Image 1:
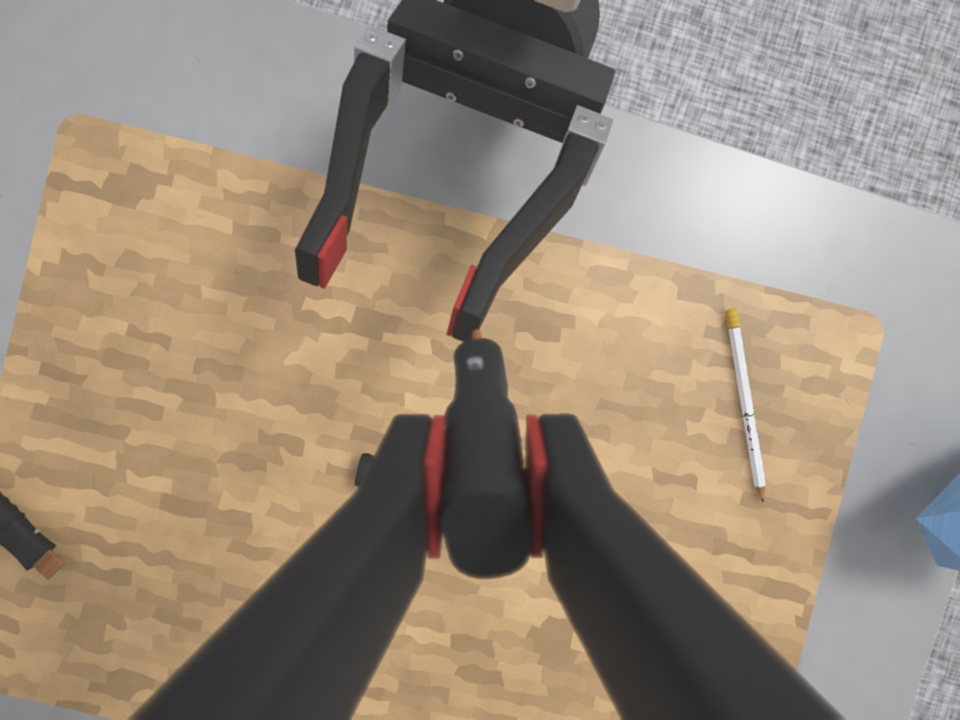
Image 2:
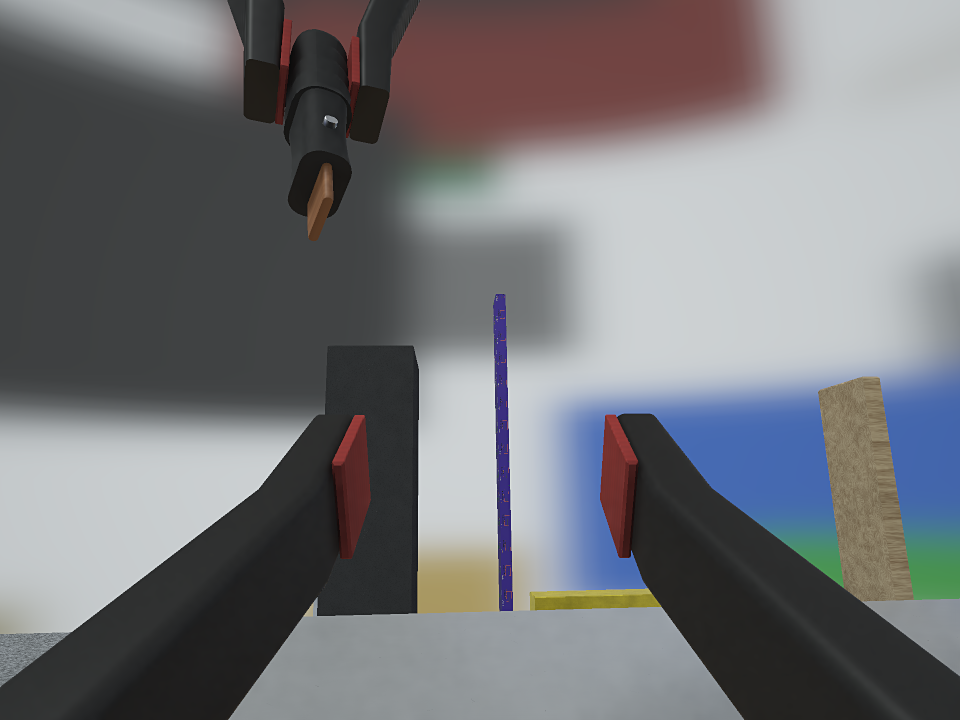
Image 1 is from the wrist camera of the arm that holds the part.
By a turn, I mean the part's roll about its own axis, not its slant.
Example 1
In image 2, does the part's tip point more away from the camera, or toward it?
toward

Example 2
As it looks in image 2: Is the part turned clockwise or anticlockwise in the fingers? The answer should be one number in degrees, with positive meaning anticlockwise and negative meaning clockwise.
-9

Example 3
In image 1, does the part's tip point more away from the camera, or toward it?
away

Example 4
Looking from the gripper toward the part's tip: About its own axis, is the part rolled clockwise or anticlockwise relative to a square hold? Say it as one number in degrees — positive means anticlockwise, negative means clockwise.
9
